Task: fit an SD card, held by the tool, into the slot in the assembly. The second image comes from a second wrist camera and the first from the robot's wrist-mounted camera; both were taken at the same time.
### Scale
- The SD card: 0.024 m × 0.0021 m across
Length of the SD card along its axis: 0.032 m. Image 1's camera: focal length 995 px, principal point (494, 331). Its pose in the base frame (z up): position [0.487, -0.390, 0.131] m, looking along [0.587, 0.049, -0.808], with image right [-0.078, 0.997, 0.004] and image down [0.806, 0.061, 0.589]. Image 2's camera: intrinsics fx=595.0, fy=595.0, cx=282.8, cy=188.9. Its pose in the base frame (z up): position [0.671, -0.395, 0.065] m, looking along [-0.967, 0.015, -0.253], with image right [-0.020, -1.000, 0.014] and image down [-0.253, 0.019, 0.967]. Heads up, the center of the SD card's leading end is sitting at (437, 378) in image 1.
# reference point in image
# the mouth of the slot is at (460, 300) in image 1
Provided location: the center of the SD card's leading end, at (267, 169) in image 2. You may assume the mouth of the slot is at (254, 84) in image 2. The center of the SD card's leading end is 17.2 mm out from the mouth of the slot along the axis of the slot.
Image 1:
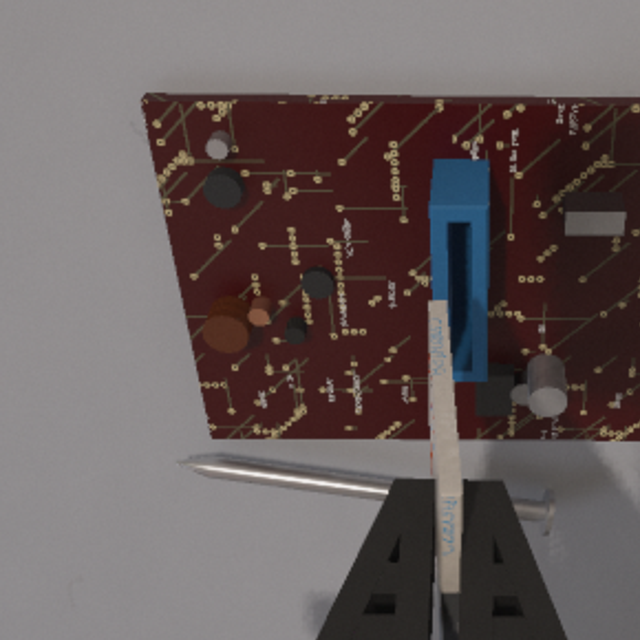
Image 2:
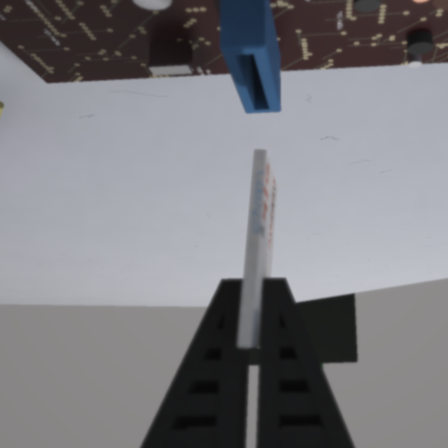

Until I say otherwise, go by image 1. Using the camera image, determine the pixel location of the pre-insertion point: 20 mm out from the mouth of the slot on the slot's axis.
(456, 392)
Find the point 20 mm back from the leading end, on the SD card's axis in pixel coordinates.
(445, 493)
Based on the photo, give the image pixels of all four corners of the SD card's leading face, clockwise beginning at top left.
(428, 299), (446, 299), (445, 448), (429, 449)
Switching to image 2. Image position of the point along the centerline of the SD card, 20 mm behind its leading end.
(258, 277)
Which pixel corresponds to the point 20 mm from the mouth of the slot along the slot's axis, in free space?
(254, 184)
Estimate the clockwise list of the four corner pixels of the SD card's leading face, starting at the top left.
(254, 148), (266, 149), (277, 186), (267, 186)
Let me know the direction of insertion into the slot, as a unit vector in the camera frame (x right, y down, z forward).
[-0.01, -0.97, 0.25]
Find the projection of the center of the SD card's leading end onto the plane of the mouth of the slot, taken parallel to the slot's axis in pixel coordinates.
(266, 84)
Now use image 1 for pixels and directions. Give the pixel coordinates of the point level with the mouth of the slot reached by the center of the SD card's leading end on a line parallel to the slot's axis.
(442, 301)
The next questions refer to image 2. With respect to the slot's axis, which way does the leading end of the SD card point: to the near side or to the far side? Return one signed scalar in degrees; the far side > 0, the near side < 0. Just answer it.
0
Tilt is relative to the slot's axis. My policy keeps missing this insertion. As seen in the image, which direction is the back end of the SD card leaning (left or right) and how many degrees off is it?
Left, 5 degrees
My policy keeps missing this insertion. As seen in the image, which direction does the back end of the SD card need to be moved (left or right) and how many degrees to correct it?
Right, 5 degrees
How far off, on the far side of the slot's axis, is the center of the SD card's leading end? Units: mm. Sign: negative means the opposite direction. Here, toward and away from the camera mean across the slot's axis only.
-0.4
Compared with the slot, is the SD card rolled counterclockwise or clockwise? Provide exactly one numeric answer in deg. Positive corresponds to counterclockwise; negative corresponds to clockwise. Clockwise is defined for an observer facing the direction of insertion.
-1
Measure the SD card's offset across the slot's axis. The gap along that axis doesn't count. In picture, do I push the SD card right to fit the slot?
No
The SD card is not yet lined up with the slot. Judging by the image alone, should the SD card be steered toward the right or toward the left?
Toward the left
